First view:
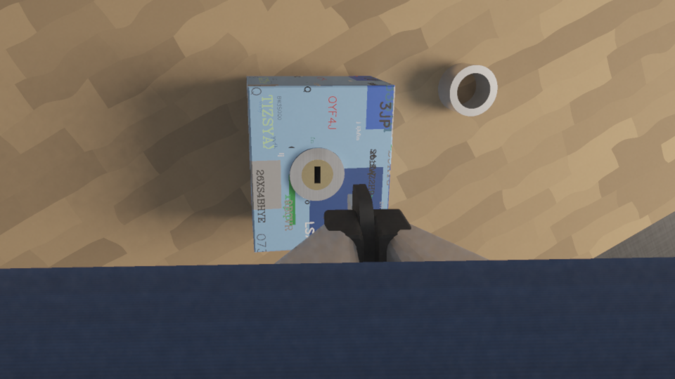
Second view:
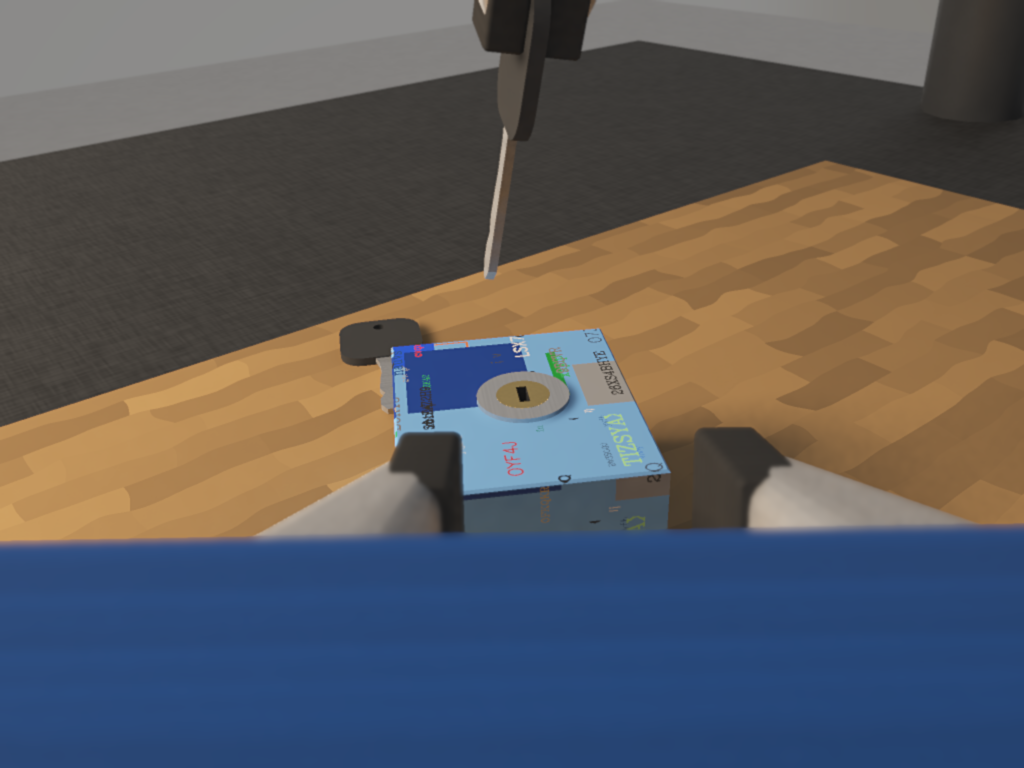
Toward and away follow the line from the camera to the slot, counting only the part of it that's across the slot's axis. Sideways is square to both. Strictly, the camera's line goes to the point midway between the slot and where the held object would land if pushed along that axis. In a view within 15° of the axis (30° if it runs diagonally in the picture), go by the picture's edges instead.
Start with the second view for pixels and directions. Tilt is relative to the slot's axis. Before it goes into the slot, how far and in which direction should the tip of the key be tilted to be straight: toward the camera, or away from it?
6° toward the camera
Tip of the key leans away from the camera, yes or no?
Yes
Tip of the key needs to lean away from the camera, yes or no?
No
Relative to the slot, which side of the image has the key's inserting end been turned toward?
Left
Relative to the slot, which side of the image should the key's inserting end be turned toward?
Right
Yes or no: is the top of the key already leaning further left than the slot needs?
no
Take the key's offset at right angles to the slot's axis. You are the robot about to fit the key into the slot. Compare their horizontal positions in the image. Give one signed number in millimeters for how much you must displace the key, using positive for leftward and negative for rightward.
-6.4 mm
